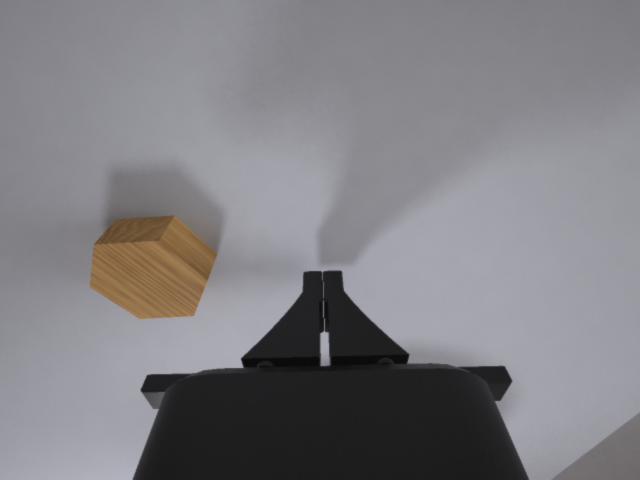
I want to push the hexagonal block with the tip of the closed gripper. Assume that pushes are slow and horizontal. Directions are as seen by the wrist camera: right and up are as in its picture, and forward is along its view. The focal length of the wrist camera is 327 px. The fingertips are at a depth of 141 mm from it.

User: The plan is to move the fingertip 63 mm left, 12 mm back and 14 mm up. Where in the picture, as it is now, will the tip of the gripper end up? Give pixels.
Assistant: (163, 255)

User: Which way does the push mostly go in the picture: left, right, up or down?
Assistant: left

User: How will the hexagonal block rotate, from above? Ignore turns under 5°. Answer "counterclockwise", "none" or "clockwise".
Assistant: counterclockwise
